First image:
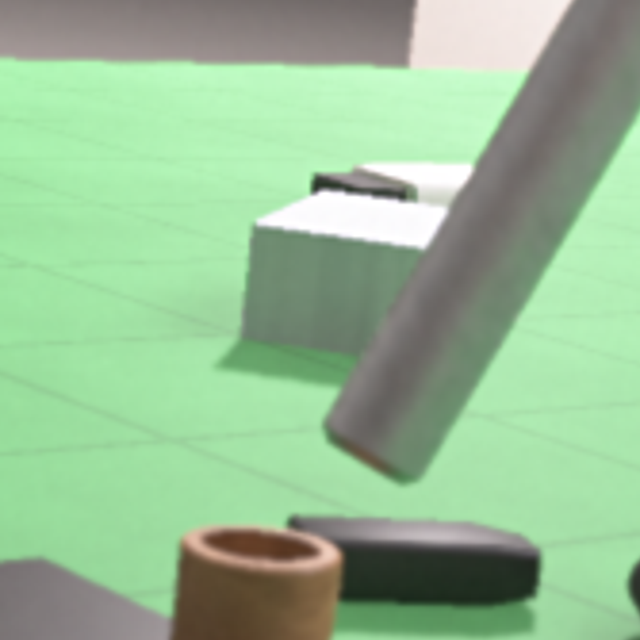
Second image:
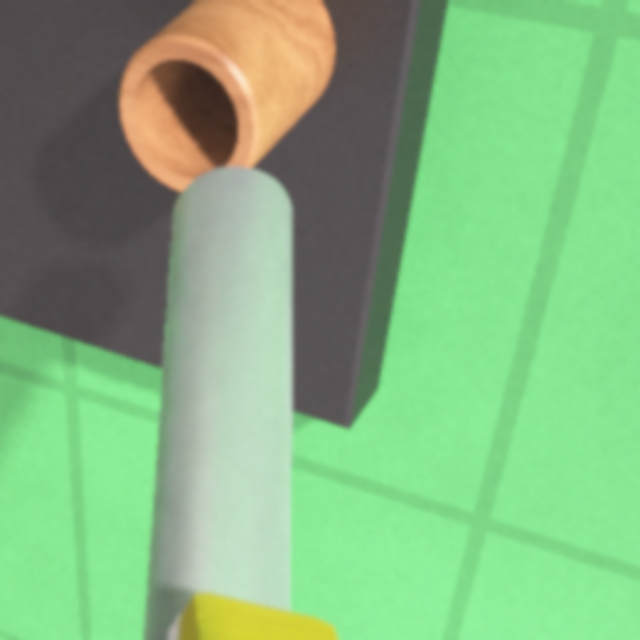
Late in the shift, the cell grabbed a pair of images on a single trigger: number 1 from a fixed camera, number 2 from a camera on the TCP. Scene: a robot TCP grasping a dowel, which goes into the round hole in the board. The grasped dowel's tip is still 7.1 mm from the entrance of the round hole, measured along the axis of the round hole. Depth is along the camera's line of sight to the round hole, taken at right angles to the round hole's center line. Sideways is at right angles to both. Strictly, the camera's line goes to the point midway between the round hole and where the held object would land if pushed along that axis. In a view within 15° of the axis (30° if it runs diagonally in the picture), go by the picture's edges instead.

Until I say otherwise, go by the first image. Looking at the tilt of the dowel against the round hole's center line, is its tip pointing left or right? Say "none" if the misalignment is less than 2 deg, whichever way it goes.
left
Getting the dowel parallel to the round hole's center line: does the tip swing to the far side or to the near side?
far side
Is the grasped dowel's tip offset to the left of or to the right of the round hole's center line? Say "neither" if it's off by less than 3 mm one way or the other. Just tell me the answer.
right
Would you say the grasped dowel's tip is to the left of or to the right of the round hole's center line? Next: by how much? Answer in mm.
right, 8 mm
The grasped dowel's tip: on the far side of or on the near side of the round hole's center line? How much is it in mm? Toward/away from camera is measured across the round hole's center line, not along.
far side, 4 mm
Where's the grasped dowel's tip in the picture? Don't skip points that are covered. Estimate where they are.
(363, 464)
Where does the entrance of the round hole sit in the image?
(261, 545)
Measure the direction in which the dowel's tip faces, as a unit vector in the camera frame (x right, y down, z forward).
[-0.50, 0.85, 0.13]
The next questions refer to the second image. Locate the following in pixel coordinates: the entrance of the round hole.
(185, 120)
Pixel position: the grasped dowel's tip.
(232, 208)
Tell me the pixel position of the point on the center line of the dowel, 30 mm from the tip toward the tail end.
(222, 479)
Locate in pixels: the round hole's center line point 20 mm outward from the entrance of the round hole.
(69, 231)
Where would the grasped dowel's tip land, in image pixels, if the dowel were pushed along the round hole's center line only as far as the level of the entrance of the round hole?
(269, 169)
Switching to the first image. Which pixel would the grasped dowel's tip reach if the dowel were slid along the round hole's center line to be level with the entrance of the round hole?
(353, 545)
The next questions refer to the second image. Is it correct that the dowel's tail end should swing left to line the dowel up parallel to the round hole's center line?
yes
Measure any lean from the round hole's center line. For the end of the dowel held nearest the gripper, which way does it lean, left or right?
right
